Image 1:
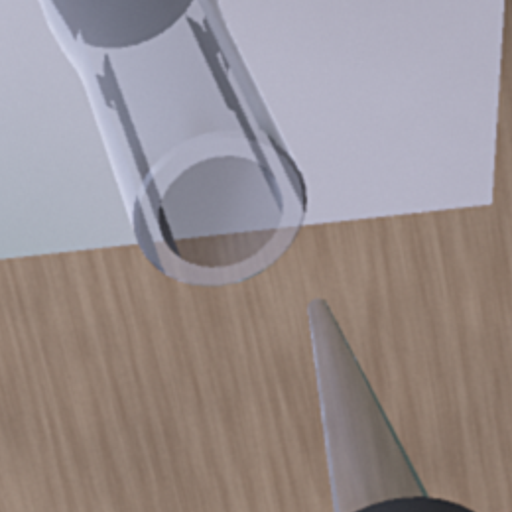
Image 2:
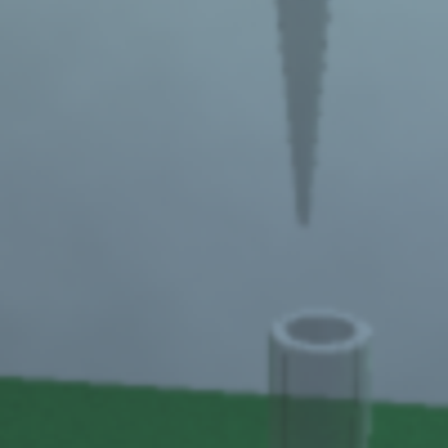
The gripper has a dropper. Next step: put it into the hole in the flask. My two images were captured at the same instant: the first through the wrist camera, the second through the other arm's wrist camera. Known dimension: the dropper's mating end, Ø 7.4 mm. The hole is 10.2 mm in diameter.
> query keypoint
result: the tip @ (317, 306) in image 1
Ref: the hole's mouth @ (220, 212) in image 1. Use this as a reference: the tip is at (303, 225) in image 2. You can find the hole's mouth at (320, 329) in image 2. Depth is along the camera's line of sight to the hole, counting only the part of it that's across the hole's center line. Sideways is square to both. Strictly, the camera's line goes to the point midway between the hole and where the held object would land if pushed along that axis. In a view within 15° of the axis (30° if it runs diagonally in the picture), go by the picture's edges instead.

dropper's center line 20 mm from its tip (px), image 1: (367, 463)
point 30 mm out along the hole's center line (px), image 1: (300, 404)
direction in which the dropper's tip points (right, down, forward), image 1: [0.03, -0.58, 0.81]
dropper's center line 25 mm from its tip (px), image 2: (303, 33)
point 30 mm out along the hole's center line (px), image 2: (324, 115)
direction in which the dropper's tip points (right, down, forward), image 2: [0.01, 0.87, 0.49]
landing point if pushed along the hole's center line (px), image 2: (301, 339)
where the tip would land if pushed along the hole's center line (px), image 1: (273, 210)
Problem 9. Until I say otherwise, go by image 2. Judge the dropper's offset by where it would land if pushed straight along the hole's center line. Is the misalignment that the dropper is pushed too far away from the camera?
No
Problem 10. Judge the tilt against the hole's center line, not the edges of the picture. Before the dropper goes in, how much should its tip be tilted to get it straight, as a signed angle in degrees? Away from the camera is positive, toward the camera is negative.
+4.2°
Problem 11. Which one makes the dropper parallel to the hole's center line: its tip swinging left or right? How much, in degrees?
left, 1.0°
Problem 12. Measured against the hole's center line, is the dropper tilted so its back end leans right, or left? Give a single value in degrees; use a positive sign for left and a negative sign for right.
+1.0
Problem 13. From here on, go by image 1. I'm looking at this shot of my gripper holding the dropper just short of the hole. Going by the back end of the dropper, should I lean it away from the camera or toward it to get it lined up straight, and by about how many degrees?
Toward the camera, 1.8°
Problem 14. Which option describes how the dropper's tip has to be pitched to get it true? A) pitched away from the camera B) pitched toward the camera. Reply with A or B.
A
